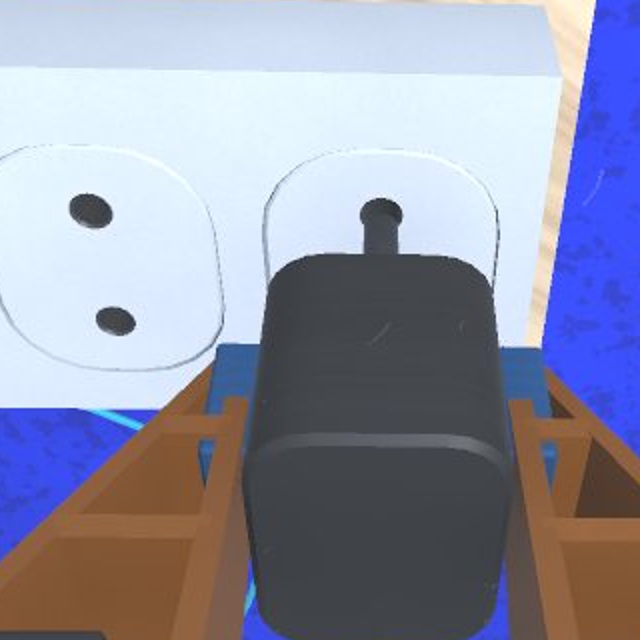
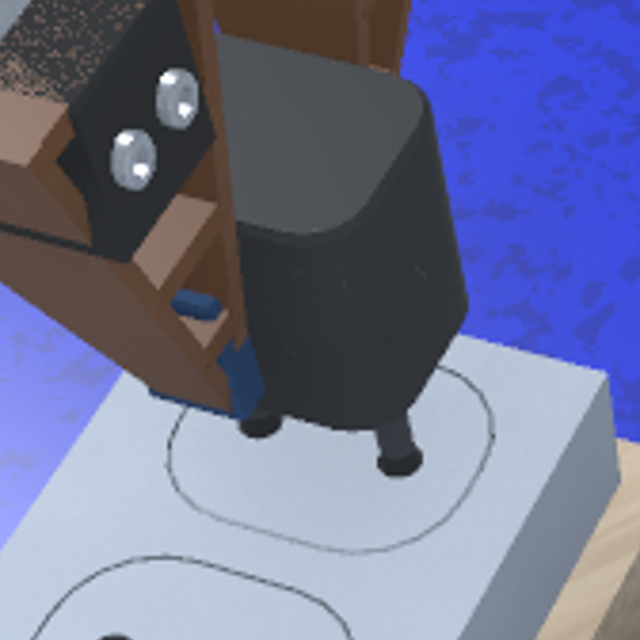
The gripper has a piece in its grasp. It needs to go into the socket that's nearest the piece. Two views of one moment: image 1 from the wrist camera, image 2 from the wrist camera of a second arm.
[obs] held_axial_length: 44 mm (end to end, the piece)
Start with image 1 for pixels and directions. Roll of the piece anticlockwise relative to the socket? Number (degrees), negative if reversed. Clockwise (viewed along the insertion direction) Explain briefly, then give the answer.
Across its tip, its midline runs from [365, 282] to [396, 282]
Matched to the socket, that would run from [365, 282] to [396, 282]
So it's rolled about 0°
Final answer: 0
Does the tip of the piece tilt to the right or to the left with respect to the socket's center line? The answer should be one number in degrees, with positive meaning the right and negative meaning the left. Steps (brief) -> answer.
Tip at [380, 282]
30 mm back along its center line: [378, 452]
If it were straight, that would be at [378, 452]
The difference has a component of 0.0 px to the left
At about 8.87 px/mm, that's 0.0 / 8.87 = 0.0 mm
Its tail end leans asin(0.0 / 30) = 0° that way
Final answer: 0
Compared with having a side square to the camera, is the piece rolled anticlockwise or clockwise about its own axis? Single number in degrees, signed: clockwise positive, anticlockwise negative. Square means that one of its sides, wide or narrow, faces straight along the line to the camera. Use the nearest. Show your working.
Across its tip, its midline runs from [365, 282] to [396, 282]
Square to the camera, that would run from [365, 282] to [396, 282]
So it's rolled about 0°
Final answer: 0
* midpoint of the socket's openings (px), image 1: [380, 272]
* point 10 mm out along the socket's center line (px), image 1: [380, 321]
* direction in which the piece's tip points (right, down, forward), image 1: [-0.01, -0.68, 0.74]
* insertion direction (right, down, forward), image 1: [-0.01, -0.68, 0.74]
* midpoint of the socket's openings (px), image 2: [329, 441]
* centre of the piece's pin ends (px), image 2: [326, 428]
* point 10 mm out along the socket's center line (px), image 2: [313, 381]
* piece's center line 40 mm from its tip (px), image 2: [251, 160]
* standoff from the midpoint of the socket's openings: 2.1 mm
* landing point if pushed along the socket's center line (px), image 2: [329, 441]
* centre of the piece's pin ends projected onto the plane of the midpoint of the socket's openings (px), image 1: [380, 272]
